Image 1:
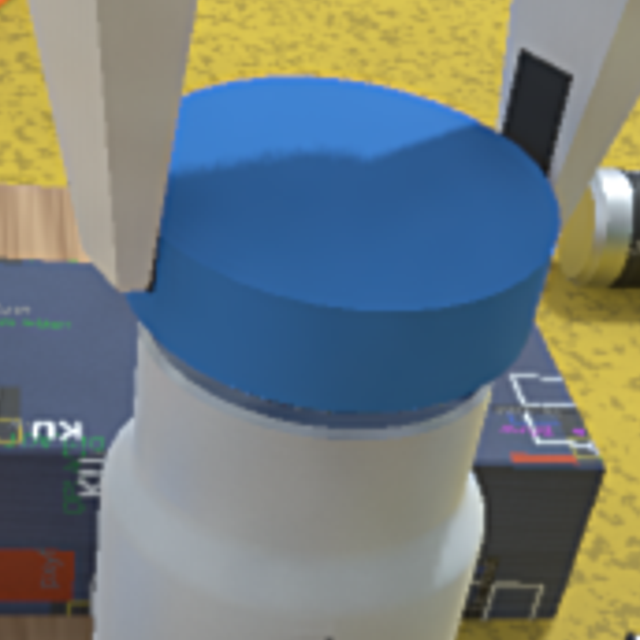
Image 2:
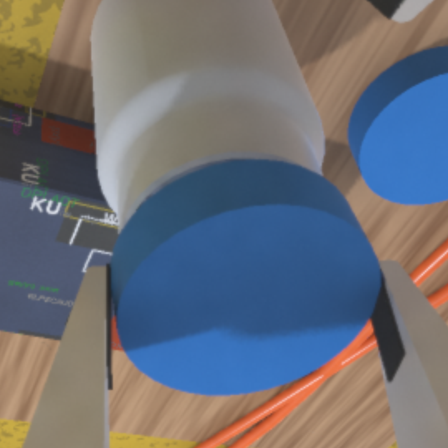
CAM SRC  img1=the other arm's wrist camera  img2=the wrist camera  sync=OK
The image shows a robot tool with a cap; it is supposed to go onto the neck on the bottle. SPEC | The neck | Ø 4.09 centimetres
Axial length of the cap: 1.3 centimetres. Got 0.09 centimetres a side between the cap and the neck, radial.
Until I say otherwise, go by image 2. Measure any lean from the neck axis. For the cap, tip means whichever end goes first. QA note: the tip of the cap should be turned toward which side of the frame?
Right

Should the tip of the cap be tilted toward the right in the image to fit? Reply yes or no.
yes

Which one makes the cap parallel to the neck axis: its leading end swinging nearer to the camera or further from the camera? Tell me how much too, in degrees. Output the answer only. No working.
3 deg nearer

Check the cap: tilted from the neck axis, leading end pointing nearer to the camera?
no

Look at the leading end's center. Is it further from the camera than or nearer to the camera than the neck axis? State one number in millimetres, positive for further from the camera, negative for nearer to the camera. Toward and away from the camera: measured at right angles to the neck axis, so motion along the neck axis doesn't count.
-0.1

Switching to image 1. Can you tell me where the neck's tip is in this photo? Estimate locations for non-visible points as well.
(321, 330)

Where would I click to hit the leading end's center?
(328, 284)

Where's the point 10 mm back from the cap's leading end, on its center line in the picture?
(341, 203)

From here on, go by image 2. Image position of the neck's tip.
(228, 240)

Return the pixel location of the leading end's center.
(233, 262)

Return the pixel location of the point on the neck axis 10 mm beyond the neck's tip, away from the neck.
(236, 279)

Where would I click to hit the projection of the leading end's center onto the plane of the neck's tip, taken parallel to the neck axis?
(228, 240)

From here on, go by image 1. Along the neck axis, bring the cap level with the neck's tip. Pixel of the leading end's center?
(321, 331)
